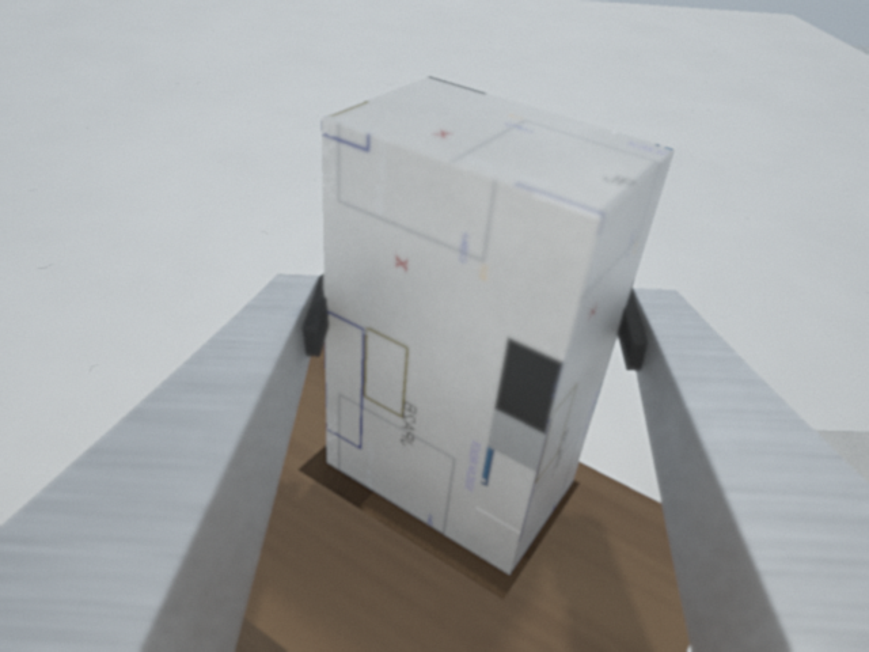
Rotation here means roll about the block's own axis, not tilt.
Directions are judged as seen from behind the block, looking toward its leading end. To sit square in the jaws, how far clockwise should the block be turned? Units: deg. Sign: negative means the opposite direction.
-31

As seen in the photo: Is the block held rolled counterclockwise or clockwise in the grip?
clockwise

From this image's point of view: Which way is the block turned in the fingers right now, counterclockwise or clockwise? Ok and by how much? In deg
clockwise, 31°

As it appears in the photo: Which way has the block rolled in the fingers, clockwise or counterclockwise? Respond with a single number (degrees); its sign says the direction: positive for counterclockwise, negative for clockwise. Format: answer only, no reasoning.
-31
